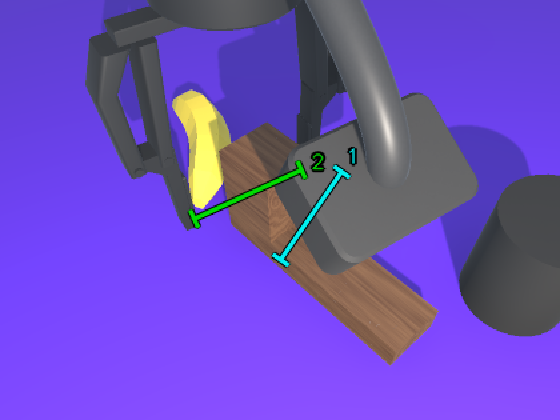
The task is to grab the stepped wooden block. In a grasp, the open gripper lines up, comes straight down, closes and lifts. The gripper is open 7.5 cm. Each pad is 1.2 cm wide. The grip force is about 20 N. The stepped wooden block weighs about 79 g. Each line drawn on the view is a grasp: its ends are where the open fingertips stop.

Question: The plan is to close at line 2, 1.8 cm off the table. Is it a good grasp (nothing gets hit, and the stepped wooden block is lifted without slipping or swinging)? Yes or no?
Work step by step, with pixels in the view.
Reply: Open fingertips: [194, 218] and [301, 169]
Way in: clear.
The fingers overlap it by 4.1 cm from their tips.
Width at the pads: 3.5 cm
Once gripped, the pads press on it about 5° from head-on.
Weight: about 79 g
Center of mass: [301, 229], 4.4 cm horizontally from the middle of where it's gripped
The pads can hold that.
Answer: Yes
